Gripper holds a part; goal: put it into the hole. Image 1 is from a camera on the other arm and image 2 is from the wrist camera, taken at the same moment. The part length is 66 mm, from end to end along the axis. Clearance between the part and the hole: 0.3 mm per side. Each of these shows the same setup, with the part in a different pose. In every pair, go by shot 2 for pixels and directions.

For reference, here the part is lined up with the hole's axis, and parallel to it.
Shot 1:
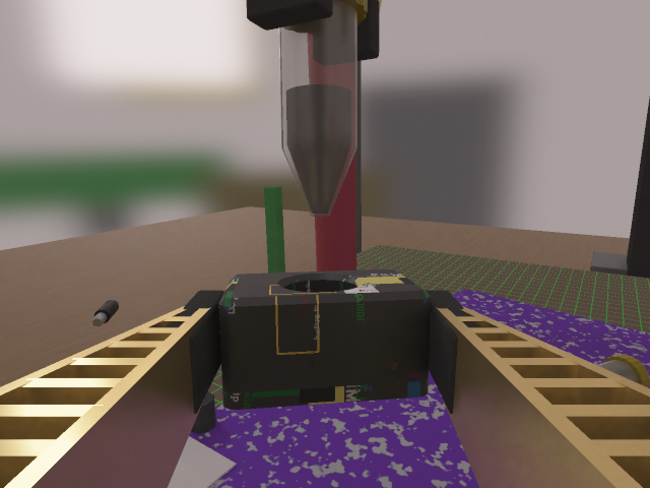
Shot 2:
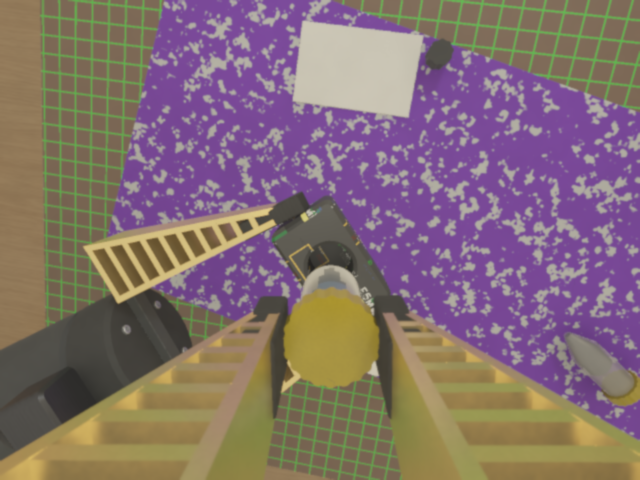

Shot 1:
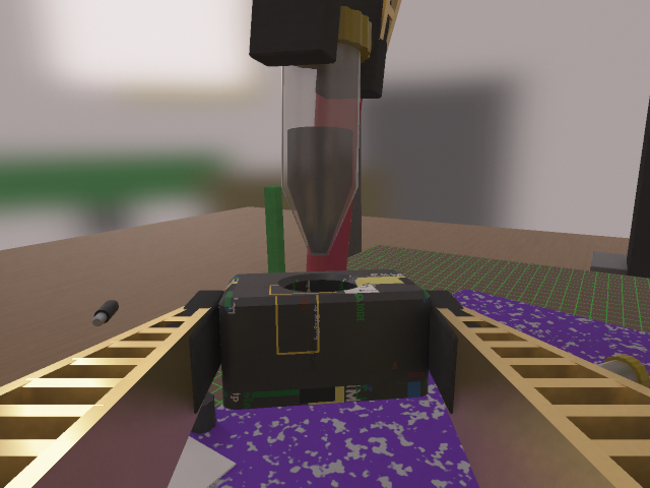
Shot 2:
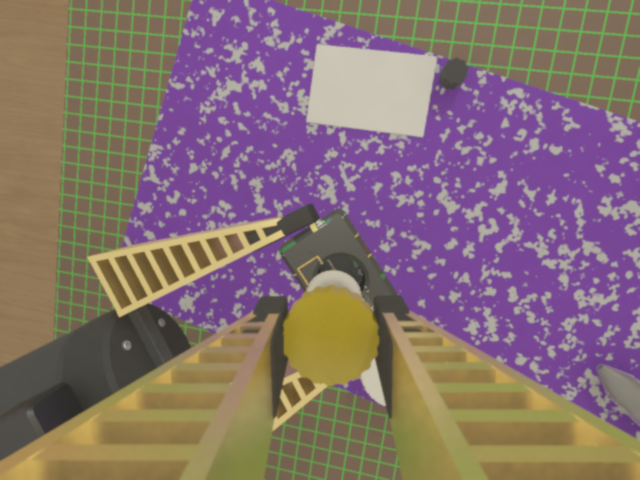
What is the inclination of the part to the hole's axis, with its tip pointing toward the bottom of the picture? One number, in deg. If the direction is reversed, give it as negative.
-1
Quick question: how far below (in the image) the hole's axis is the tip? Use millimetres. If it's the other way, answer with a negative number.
0.9
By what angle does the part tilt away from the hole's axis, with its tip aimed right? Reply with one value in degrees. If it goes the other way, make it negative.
-1
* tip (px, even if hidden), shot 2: (334, 286)
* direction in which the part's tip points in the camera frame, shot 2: [0.06, -0.11, 0.99]

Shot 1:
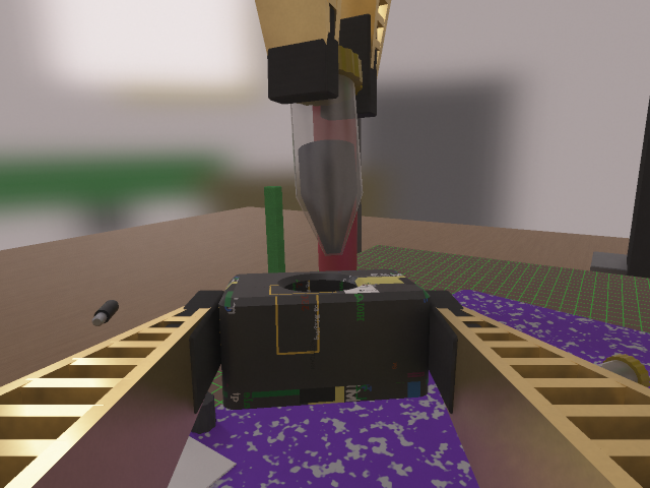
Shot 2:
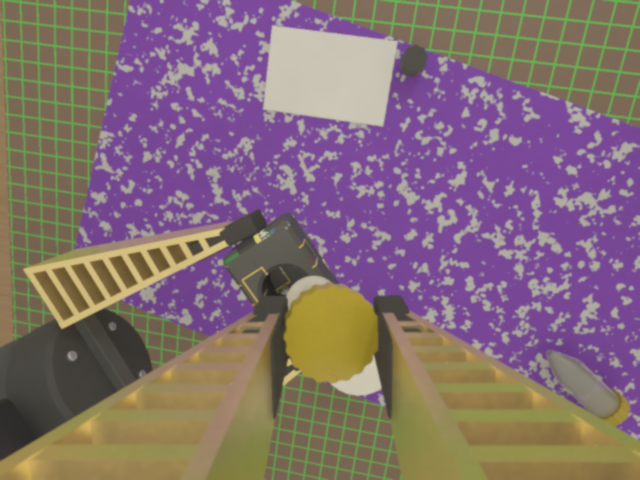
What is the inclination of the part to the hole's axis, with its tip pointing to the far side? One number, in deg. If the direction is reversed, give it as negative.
10
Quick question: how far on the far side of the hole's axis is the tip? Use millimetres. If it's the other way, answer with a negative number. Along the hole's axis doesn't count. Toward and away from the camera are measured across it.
-3.0
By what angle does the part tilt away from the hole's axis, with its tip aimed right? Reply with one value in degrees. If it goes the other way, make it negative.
-7
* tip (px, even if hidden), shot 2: (307, 295)
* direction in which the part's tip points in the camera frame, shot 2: [-0.14, -0.03, 0.99]

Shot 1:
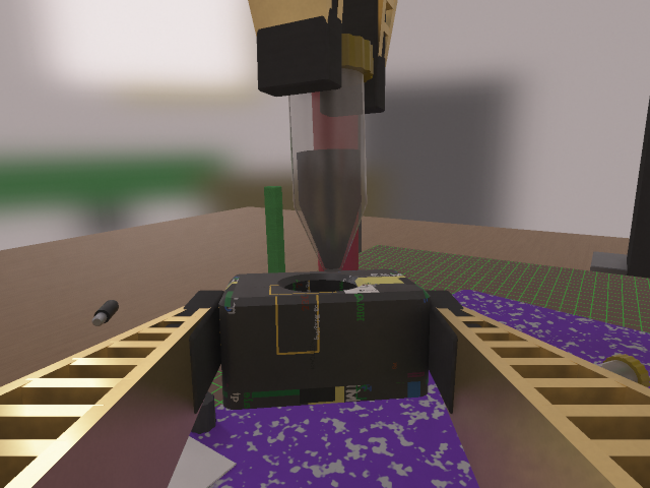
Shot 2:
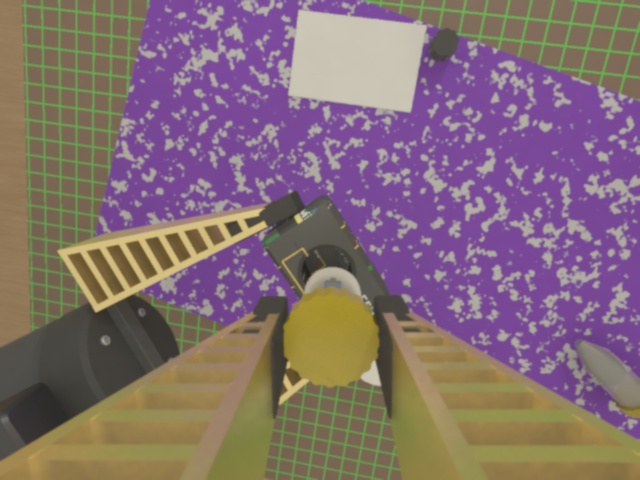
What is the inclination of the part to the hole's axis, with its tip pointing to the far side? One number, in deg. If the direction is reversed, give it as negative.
1
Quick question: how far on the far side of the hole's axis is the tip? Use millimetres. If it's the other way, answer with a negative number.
2.9
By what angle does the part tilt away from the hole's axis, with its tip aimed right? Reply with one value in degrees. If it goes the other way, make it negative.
1
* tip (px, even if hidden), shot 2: (332, 281)
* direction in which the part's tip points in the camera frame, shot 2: [0.04, -0.15, 0.99]

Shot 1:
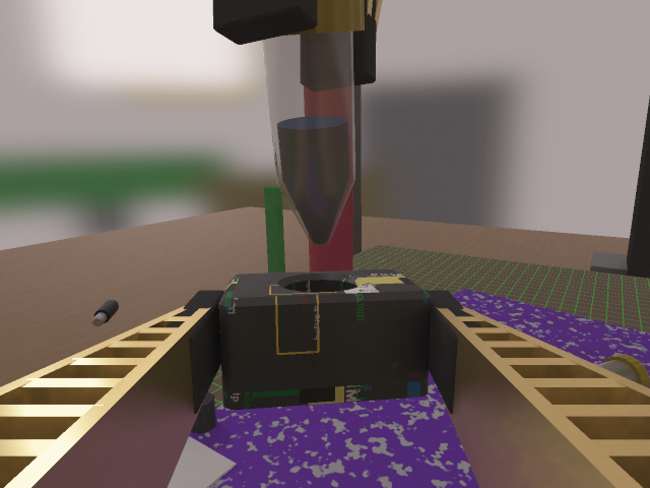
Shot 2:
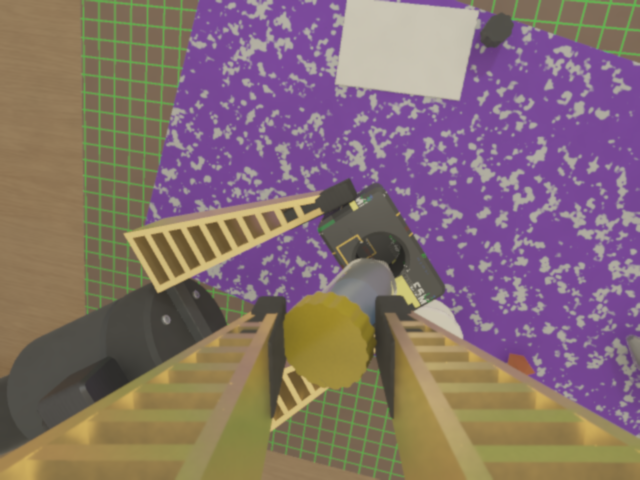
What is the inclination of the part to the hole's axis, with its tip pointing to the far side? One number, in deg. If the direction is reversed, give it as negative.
-2
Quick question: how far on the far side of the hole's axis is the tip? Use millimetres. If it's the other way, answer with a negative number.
0.0
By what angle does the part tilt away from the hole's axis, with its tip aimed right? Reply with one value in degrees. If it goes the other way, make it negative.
19
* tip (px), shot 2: (382, 267)
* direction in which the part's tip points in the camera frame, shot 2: [0.40, -0.29, 0.87]
